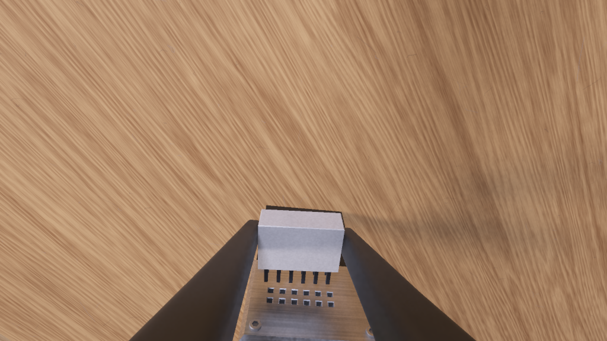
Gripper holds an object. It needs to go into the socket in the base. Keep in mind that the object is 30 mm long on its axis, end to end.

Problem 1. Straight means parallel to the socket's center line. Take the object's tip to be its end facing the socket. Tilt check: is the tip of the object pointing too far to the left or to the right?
right
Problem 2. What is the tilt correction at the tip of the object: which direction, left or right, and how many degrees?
Left, 2°
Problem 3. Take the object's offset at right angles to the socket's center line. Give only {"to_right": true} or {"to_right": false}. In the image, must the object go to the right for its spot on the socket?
{"to_right": true}
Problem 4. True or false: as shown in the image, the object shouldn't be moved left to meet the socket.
True
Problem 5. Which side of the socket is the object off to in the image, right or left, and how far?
Left, 2.7 mm
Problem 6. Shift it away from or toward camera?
Toward
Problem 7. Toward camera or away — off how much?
3.9 mm away from the camera.
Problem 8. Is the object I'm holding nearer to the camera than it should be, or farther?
It's farther than it should be.
